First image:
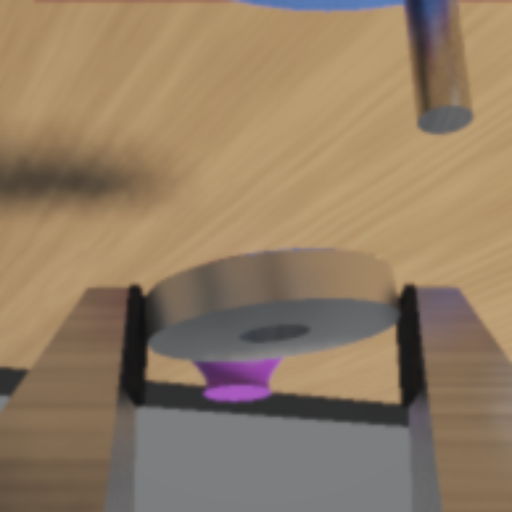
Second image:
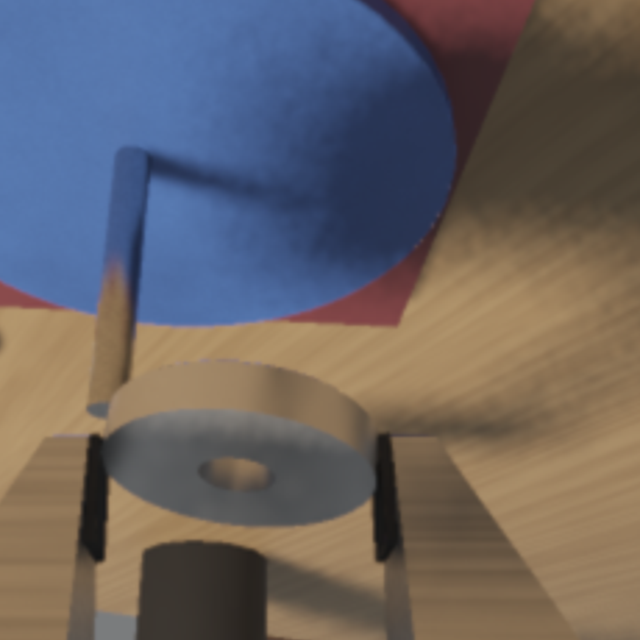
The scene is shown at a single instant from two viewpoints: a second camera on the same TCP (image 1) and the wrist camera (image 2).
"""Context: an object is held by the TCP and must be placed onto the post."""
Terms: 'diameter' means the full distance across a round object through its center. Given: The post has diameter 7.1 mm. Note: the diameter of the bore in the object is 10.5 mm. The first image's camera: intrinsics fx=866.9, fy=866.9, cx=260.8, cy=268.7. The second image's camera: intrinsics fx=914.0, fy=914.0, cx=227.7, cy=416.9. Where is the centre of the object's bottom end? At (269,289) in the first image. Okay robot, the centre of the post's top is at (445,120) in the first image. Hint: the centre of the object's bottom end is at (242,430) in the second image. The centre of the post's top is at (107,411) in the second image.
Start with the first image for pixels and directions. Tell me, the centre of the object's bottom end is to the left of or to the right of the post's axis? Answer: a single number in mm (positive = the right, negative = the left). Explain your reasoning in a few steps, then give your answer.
Leading end at (269,289), post at (445,120)
Gap along the axis ≈ 13.2 mm
Pushed straight on, it lands at (266,207)
Its miss has a component of 183.5 px to the left
Scale that way ≈ 7.21 px/mm
Offset = 183.5 / 7.21 = 25.5 mm
Answer: -25.5
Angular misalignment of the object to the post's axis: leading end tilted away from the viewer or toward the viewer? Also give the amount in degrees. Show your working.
Leading end at (269,289)
10 mm back along its center line: (277,355)
If it were straight, that would be at (272,355)
The difference has a component of 1.5 px away from the viewer
At about 1.97 px/mm, that's 1.5 / 1.97 = 0.8 mm
Its tail end leans asin(0.8 / 10) = 5° that way, so its leading end points toward the viewer
Answer: 5° toward
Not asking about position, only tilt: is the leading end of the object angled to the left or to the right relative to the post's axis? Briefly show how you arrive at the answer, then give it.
Leading end at (269,289)
10 mm back along its center line: (277,355)
If it were straight, that would be at (272,355)
The difference has a component of 4.9 px to the right
At about 6.95 px/mm, that's 4.9 / 6.95 = 0.7 mm
Its tail end leans asin(0.7 / 10) = 4° that way, so its leading end points to the left
Answer: left
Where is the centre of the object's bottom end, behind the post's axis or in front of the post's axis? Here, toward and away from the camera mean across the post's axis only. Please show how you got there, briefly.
The first image: leading end at (269,289), post at (445,120)
The second image: leading end at (242,430), post at (107,411)
Let g be the gap along the axis, d the offset away from the first image's camera, and s the offset to the right in the first image
s ≈ -25.4 mm
In the first image it looks 20.3 mm out along the axis: 0.87 g + 0.49 d + 0.06 s = 20.3
In the second image it looks 0.8 mm out along the axis: 0.91 g - 0.39 d + 0.12 s = 0.8
Solving: g = 13.2 mm, d = 21.0 mm
Answer: behind
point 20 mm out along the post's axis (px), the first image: (463,267)
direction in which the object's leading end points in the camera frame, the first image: [-0.11, -0.95, 0.29]
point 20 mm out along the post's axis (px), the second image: (96,526)
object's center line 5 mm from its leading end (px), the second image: (238,463)
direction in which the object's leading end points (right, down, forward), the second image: [0.12, -0.88, 0.47]
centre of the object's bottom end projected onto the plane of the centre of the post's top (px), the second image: (245,345)
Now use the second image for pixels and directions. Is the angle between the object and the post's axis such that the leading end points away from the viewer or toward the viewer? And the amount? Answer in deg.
3° away
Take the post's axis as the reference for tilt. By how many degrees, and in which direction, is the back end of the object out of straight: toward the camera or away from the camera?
3°, toward the camera
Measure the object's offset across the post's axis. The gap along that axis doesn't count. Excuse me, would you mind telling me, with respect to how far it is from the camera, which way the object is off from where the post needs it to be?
Too near the camera
